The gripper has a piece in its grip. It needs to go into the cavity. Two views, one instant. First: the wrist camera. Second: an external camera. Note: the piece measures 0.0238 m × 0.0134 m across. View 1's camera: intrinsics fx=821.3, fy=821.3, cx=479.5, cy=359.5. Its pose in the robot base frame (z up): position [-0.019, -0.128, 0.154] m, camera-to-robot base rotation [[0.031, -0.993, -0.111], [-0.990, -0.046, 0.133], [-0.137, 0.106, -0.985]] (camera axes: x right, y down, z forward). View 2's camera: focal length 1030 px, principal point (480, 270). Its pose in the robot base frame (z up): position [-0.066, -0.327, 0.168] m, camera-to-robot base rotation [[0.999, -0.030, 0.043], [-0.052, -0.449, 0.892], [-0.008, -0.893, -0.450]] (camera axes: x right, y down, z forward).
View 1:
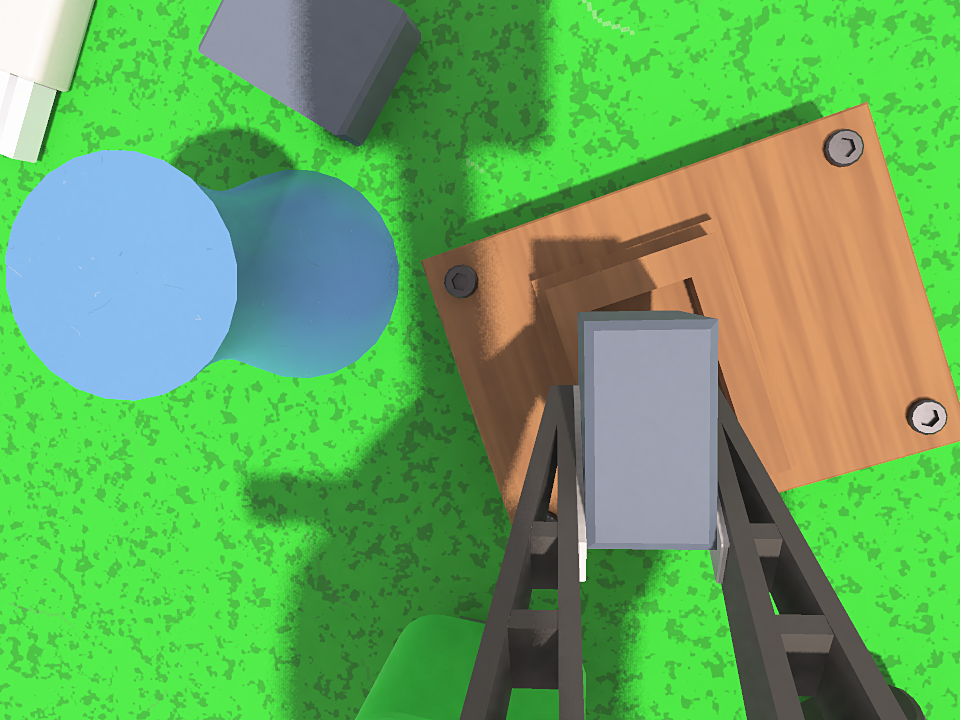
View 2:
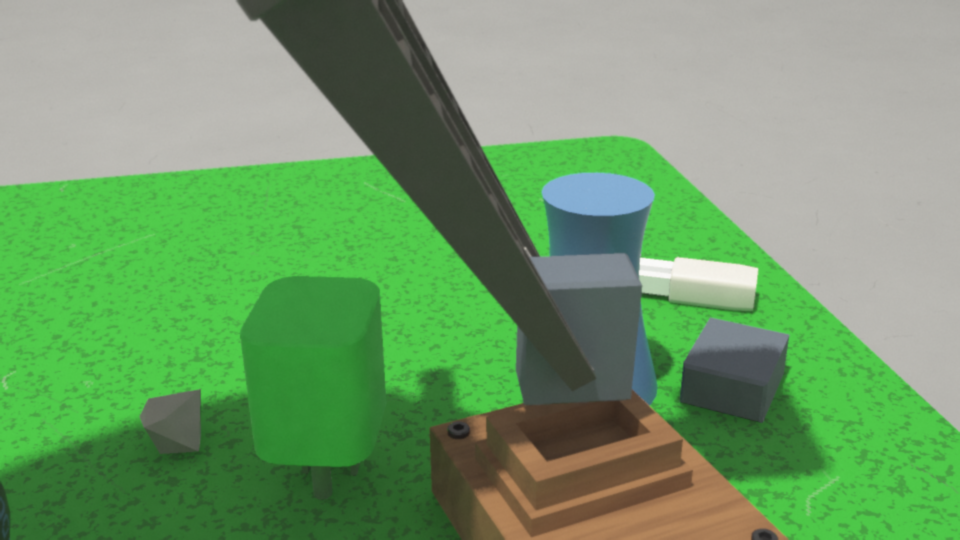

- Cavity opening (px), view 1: (666, 378)
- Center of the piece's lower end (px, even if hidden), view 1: (626, 396)
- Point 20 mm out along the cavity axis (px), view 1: (681, 400)
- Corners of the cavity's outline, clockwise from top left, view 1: (587, 311), (691, 277), (746, 446), (643, 477)
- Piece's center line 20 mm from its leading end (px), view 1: (641, 420)
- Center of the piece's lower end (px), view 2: (571, 387)
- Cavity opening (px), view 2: (582, 427)
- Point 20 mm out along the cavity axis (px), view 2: (586, 350)
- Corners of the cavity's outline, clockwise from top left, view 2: (515, 423), (615, 396), (651, 432), (546, 462)
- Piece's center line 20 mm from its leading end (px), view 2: (576, 311)
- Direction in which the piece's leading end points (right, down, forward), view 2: [-0.01, 0.87, 0.49]
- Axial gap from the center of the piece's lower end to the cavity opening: 6.9 mm
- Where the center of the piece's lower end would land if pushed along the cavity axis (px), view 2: (570, 412)
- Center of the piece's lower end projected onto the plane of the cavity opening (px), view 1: (625, 389)

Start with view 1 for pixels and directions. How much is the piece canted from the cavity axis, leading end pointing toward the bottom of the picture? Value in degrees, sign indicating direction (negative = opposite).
1

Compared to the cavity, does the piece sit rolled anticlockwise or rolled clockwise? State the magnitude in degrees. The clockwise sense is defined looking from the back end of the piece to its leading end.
18° clockwise

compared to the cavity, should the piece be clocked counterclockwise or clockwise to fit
counterclockwise

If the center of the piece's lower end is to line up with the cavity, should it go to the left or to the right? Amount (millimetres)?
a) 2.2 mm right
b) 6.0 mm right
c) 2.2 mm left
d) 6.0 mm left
b

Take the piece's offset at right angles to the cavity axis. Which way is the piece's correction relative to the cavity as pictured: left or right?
Right

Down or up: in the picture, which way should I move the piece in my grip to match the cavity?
up

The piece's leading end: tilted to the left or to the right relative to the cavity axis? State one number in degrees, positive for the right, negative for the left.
-2

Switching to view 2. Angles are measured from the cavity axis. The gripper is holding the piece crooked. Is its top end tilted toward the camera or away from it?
toward

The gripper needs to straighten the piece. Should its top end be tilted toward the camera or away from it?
away

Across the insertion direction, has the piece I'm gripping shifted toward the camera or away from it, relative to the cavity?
It has shifted away from the camera.
